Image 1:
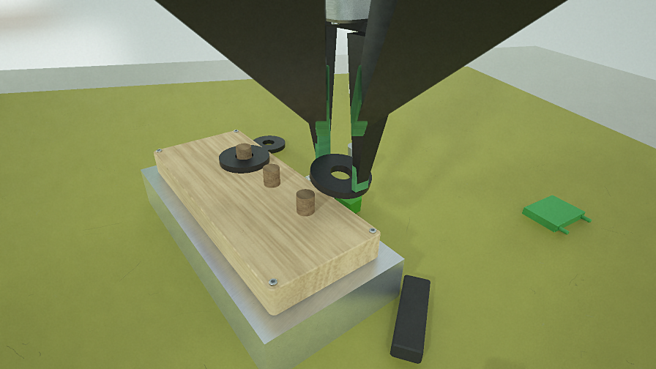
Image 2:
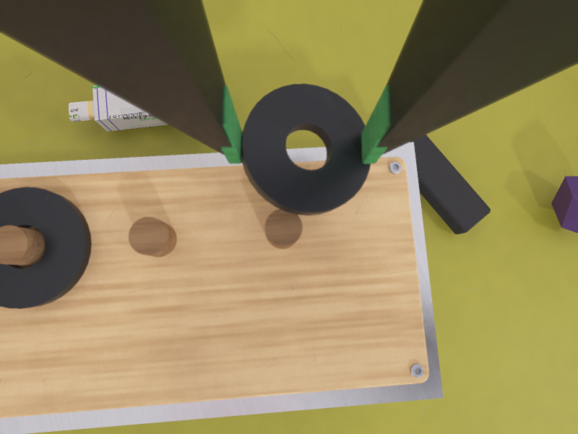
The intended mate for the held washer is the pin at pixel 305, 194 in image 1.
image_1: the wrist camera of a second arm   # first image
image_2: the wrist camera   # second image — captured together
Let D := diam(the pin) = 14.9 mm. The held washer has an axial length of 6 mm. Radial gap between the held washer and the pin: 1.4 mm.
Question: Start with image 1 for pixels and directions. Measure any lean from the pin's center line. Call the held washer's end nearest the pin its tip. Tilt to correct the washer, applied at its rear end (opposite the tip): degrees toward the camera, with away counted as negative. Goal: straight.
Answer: -8.4°
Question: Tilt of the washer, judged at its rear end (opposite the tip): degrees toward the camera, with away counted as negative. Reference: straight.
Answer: 8.4°
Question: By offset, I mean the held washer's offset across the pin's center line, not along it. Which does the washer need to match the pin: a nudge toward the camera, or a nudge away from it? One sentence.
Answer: It needs a nudge toward the camera.
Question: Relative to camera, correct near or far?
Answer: Near
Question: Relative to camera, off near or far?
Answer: Far
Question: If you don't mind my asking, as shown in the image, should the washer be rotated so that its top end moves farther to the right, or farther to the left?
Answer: Its top end should move 7.3° farther to the left.
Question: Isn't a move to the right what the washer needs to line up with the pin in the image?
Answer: No
